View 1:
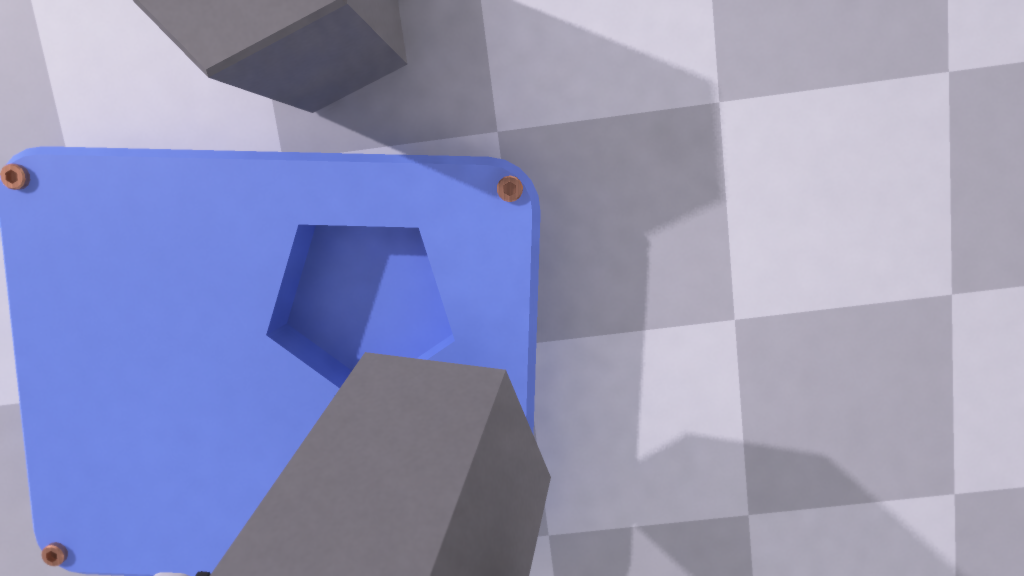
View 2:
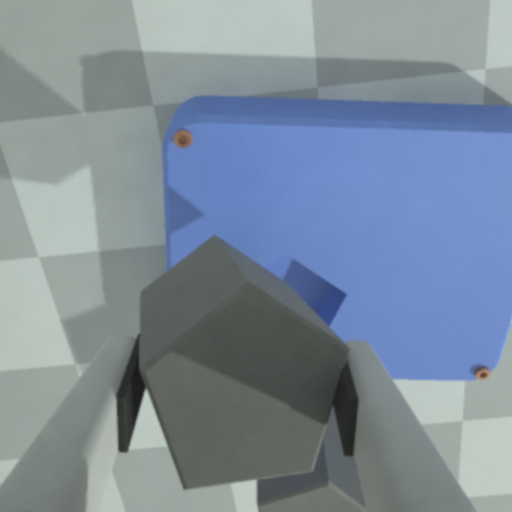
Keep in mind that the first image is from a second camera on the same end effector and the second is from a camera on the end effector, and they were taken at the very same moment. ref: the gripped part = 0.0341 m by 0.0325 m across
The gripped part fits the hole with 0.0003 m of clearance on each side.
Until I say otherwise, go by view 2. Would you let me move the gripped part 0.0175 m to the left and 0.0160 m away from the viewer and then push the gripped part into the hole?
No. That move goes the wrong way. Tilt the gripped part's tail end 12° to the left and 22° away from the viewer, pivoting on its leading end. Shift the gripped part 0.0175 m to the right and 0.0160 m away from the viewer. Then guide it straight in.

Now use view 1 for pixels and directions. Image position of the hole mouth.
(359, 307)

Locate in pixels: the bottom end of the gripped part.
(443, 431)

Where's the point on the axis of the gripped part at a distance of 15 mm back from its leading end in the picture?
(409, 509)

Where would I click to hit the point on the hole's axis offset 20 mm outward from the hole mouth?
(324, 333)

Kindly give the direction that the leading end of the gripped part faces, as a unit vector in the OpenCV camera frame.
[0.22, -0.52, 0.83]

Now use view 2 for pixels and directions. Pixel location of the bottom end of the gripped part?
(214, 309)

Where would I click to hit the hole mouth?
(283, 308)

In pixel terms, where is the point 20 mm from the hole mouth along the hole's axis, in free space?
(287, 363)

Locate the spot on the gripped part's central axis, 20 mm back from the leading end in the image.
(228, 341)

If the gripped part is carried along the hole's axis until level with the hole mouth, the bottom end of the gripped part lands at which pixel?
(219, 261)

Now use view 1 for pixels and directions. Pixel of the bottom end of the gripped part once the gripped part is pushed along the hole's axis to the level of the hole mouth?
(457, 392)

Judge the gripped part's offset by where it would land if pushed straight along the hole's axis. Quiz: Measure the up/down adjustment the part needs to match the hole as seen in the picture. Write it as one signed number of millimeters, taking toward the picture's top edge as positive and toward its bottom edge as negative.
+15.9 mm

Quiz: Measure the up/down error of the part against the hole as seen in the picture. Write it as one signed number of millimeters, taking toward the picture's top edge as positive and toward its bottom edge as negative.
-15.9 mm
